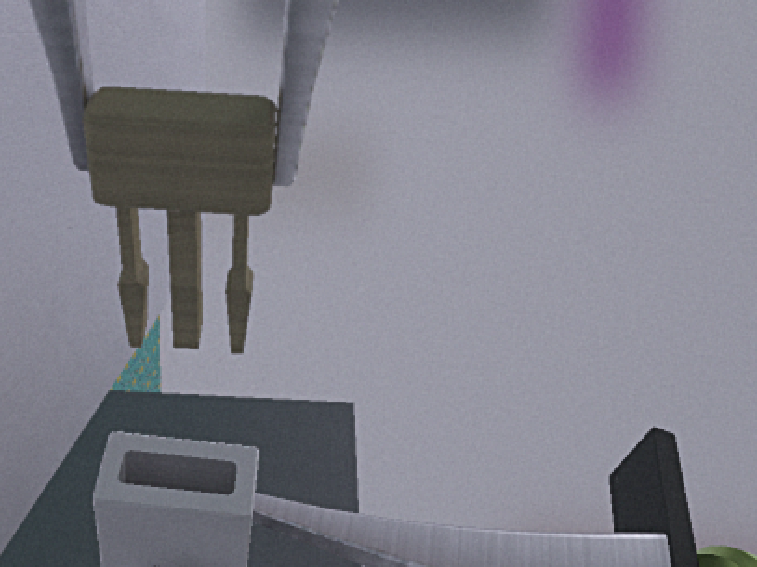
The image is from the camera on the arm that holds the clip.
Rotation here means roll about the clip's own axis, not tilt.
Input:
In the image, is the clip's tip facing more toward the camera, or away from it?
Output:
away
